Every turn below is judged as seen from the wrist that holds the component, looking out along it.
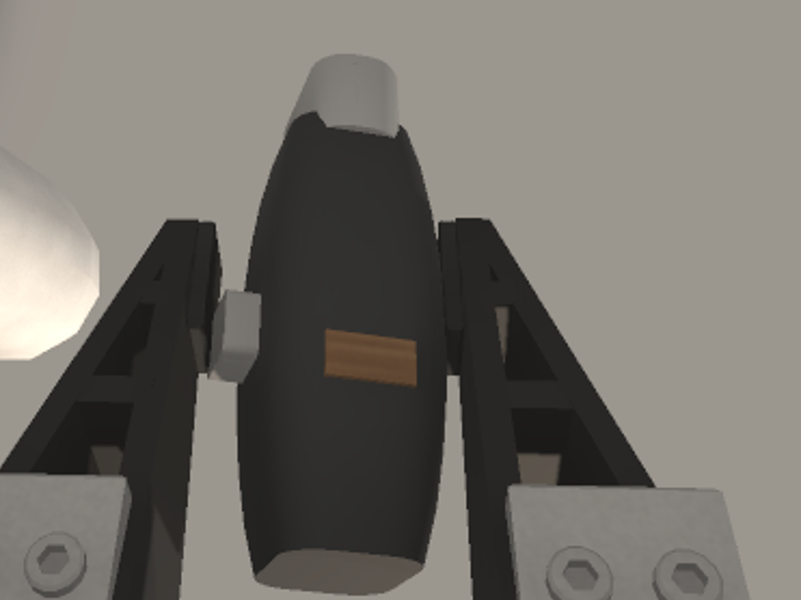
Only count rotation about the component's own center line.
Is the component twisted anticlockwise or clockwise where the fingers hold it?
clockwise
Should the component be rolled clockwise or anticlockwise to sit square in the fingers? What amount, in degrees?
17° anticlockwise
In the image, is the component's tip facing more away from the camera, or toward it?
away
